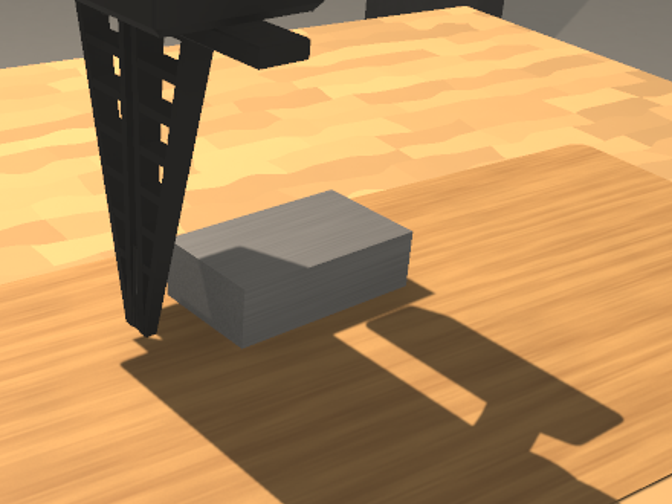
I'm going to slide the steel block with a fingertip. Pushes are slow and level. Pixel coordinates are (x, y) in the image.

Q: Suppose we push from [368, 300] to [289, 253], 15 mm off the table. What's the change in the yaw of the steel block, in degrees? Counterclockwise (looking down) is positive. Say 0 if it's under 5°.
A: 0
